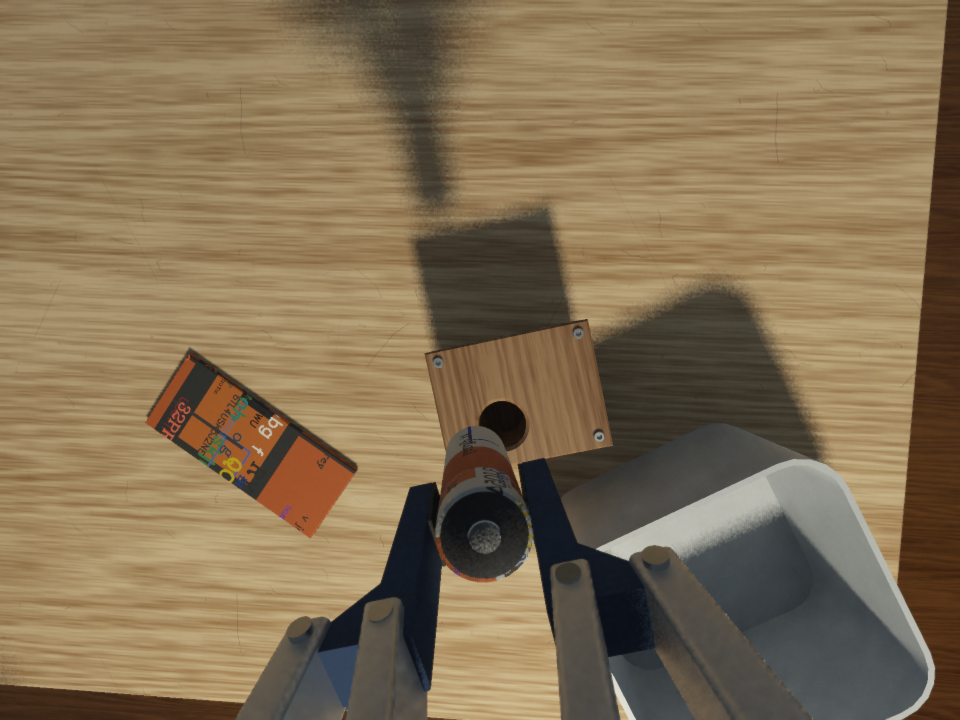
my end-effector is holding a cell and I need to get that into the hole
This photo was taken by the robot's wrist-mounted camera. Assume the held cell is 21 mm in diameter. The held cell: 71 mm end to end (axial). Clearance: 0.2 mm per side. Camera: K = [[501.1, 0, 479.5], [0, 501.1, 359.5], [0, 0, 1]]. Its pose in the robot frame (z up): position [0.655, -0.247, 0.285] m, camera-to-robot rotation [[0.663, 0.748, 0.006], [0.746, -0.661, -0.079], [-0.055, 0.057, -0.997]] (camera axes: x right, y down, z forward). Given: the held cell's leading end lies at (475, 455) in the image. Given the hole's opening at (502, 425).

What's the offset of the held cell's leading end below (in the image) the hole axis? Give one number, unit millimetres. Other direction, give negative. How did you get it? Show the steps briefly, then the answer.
Tip at (475, 455), hole at (502, 425)
Gap along the axis ≈ 48.8 mm
Pushed straight in, it lands at (482, 428)
Its miss has a component of 3.7 px down in the image
Scale that way ≈ 2.21 px/mm
Offset = 3.7 / 2.21 = 1.7 mm
=> 1.7
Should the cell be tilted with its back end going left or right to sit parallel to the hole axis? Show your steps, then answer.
Tip at (475, 455)
50 mm back along its center line: (481, 503)
If it were straight, that would be at (463, 504)
The difference has a component of 17.9 px right
At about 3.95 px/mm, that's 17.9 / 3.95 = 4.5 mm
Its back end leans asin(4.5 / 50) = 5° that way, so its tip points left
=> left
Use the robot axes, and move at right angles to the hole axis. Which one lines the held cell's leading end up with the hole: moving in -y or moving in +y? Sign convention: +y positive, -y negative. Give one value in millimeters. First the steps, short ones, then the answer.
Move right ≈ 8.8 mm, along [0.66, 0.75, 0.00]
Move down in the image ≈ -1.7 mm, along [0.75, -0.66, 0.00]
y: 8.8 × 0.75 + -1.7 × -0.66 = 7.7 mm
=> 7.7
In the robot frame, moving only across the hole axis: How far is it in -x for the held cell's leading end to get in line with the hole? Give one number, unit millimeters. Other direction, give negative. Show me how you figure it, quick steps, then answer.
Move right ≈ 8.8 mm, along [0.66, 0.75, 0.00]
Move down in the image ≈ -1.7 mm, along [0.75, -0.66, 0.00]
x: 8.8 × 0.66 + -1.7 × 0.75 = 4.5 mm
=> -4.5
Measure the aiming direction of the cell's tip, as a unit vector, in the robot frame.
[-0.06, -0.07, -1.00]
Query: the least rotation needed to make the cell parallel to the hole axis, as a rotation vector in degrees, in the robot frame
[4, -3, 0]
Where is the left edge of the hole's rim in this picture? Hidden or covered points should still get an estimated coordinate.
(478, 424)
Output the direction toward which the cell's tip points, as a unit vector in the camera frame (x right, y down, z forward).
[-0.04, -0.05, 1.00]
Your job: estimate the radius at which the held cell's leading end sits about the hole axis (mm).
9.0
